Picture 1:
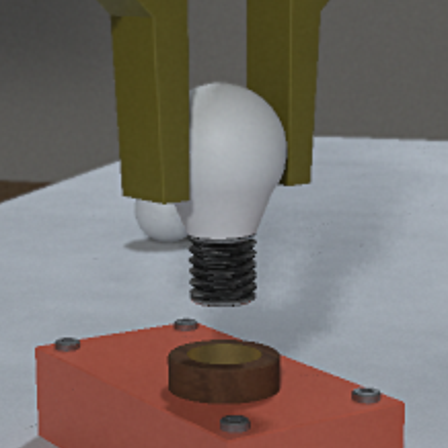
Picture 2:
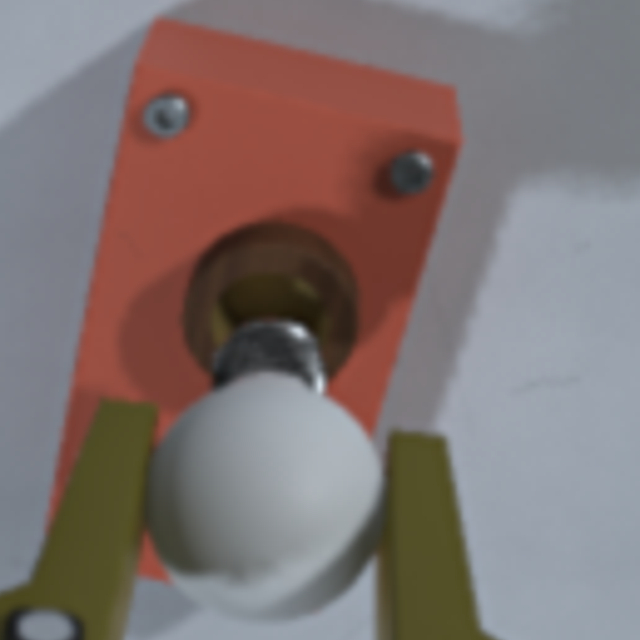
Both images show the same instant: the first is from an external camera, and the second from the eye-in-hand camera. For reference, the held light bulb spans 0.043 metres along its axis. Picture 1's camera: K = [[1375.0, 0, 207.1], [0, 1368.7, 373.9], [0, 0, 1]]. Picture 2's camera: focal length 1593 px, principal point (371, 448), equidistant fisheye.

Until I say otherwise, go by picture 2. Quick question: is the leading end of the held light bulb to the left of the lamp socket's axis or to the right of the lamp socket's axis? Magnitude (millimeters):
right, 1 mm

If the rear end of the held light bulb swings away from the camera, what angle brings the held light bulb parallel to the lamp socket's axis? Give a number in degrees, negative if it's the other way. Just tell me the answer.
+1

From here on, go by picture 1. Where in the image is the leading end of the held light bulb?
(223, 298)

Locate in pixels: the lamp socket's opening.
(224, 353)

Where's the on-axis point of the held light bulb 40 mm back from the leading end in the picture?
(218, 99)

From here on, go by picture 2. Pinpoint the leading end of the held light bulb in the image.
(269, 367)

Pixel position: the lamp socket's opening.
(270, 325)

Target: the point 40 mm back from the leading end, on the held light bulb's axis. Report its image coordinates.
(263, 555)

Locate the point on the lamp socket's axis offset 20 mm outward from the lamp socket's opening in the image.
(260, 402)

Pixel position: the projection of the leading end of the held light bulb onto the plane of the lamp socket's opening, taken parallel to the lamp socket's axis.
(274, 323)

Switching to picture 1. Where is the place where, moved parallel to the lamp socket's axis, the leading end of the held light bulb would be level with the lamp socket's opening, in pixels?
(223, 354)
